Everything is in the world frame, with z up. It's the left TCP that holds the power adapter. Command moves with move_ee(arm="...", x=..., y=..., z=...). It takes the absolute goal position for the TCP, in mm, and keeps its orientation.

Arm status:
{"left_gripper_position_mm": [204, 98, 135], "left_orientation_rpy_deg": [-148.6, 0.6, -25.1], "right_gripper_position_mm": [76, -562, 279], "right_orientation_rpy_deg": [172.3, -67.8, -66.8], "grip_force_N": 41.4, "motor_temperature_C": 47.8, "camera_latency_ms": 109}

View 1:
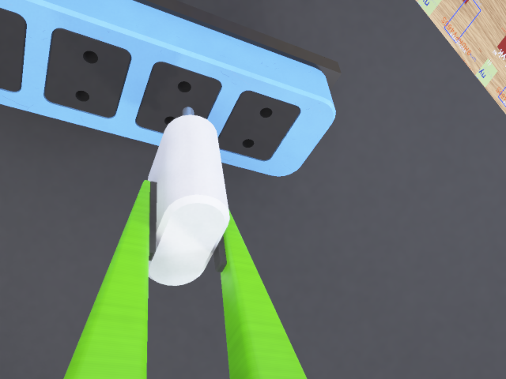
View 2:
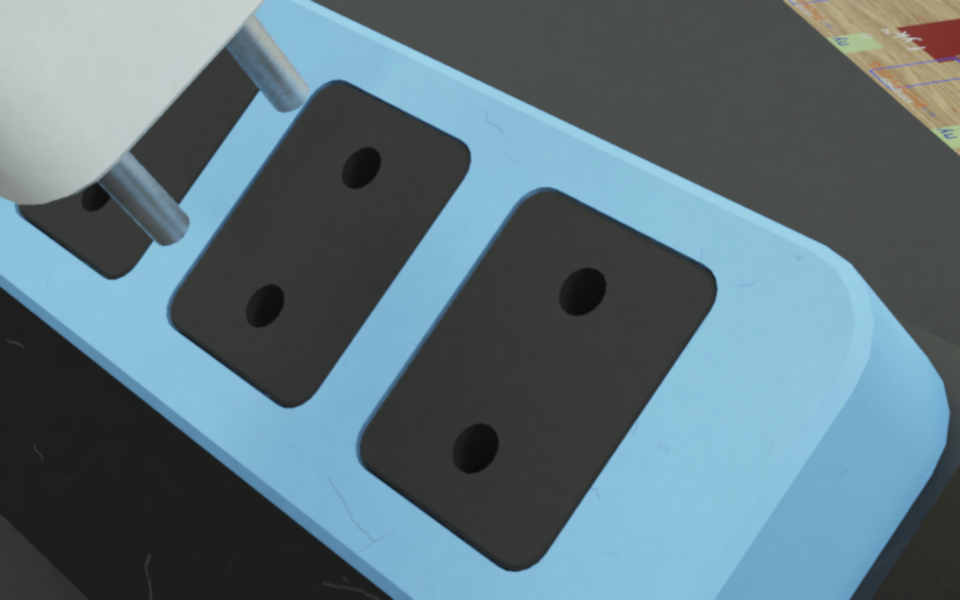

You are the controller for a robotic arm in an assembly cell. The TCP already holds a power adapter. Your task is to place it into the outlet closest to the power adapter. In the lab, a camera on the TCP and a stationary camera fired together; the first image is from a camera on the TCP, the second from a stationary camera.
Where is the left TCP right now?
[204, 98, 135]
